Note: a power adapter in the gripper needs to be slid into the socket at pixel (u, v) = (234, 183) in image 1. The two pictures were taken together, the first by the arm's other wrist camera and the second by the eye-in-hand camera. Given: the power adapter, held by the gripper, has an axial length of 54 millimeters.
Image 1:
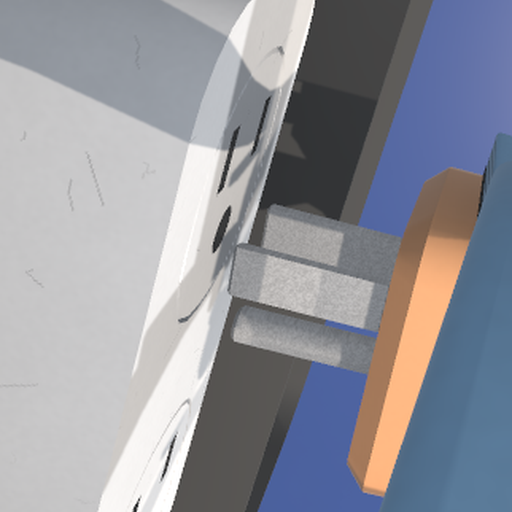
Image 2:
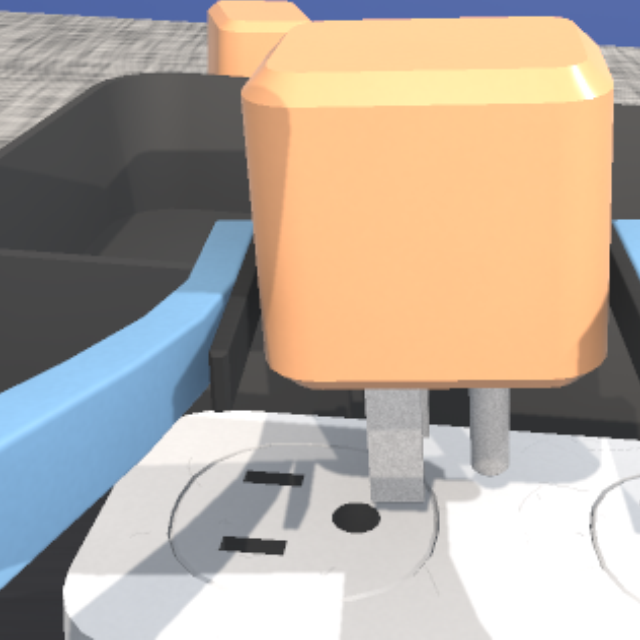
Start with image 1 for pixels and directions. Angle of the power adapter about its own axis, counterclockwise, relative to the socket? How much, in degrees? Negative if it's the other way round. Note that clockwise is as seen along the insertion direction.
0
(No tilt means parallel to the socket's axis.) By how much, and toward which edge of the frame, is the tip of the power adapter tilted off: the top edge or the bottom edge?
3° toward the bottom edge
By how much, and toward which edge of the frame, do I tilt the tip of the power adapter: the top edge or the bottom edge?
3° toward the top edge
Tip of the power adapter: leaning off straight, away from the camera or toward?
Away
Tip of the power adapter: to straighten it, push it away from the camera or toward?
Toward
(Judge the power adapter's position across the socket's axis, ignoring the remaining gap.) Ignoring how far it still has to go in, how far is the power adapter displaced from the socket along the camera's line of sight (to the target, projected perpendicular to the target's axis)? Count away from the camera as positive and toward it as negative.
+13.7 mm
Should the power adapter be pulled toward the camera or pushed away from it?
pulled
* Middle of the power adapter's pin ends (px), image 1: [243, 282]
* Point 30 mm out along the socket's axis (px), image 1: [489, 268]
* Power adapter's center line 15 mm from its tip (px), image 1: [360, 312]
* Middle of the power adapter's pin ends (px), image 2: [443, 466]
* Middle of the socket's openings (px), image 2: [307, 513]
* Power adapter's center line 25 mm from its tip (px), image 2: [437, 285]
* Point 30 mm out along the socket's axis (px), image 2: [315, 280]
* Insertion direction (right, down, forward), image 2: [-0.07, 0.96, 0.28]
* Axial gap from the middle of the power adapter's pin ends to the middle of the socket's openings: 2.8 mm
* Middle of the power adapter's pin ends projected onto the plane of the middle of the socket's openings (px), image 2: [441, 486]
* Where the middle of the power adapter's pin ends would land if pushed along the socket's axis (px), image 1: [220, 275]
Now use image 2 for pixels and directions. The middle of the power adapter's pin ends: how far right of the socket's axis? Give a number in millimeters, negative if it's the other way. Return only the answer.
16.2
